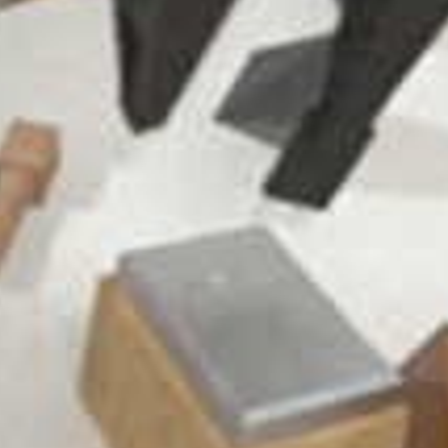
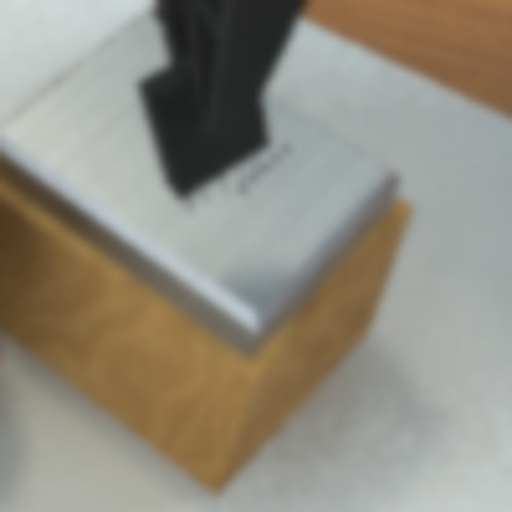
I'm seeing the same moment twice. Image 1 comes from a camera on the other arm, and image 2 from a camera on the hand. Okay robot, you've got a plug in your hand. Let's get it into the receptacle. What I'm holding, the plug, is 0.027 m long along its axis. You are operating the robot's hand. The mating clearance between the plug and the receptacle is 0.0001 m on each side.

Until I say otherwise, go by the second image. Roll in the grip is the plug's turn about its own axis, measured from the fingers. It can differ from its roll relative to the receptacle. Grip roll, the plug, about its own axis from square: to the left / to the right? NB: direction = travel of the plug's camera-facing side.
Right
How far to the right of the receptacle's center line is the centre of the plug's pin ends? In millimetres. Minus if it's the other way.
-4.7
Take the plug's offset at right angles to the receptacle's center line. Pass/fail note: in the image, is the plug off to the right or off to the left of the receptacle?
Off to the left
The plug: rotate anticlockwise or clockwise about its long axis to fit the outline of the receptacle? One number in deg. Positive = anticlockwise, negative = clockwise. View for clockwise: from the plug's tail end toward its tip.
+19
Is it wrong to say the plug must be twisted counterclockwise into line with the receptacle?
No
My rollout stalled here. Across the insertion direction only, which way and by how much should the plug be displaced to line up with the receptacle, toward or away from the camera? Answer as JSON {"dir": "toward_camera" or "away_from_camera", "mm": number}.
{"dir": "away_from_camera", "mm": 13.4}
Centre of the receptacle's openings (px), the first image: [214, 282]
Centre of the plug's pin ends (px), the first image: [278, 223]
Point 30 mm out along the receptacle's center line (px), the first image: [245, 158]
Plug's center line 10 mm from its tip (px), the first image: [301, 186]
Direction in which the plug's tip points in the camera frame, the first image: [-0.37, 0.75, 0.54]
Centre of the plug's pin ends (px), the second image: [224, 192]
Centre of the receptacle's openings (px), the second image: [264, 168]
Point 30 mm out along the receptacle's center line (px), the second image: [294, 15]
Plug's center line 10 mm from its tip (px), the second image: [214, 148]
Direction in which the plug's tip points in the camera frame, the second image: [0.14, 0.54, 0.83]
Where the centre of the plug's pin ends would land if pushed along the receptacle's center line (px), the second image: [217, 237]
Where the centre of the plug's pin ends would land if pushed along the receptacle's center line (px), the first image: [267, 262]
